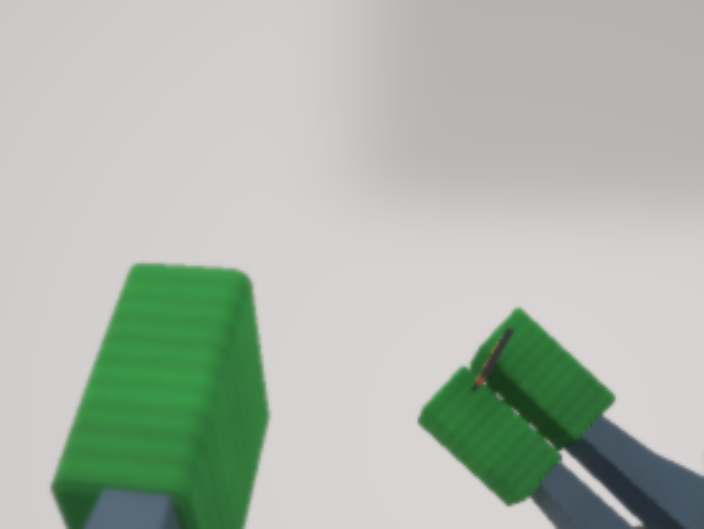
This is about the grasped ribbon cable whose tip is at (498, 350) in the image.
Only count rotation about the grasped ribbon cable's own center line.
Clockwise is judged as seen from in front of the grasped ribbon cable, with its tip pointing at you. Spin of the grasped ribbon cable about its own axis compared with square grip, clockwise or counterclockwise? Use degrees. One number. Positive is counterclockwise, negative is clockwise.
+13
